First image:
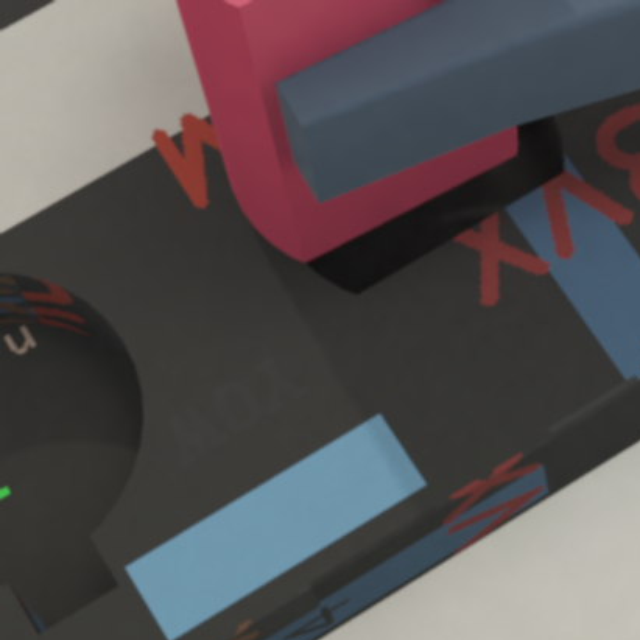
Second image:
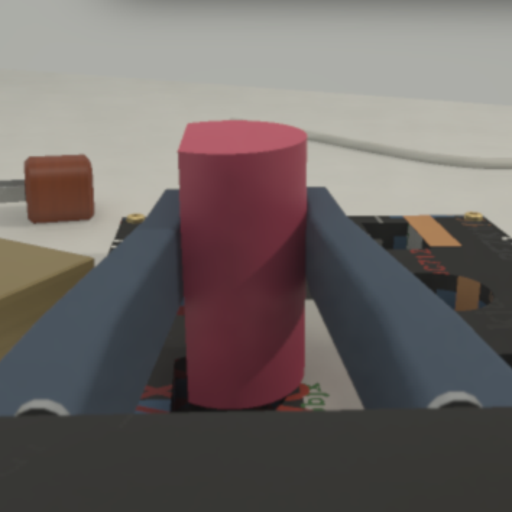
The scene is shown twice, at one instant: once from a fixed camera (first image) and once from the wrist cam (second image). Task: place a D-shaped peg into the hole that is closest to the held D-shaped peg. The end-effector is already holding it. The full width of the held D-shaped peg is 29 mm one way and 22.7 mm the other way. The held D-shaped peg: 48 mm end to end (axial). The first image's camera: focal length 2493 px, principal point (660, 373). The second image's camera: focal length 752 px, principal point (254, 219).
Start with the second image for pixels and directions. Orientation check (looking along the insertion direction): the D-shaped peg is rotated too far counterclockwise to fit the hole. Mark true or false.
False
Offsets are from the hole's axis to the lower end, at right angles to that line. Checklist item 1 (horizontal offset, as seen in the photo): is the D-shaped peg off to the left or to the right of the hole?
Right
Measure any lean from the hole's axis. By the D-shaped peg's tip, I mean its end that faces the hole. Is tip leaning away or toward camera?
away
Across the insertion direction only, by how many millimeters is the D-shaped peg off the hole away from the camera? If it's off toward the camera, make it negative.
+2.8 mm
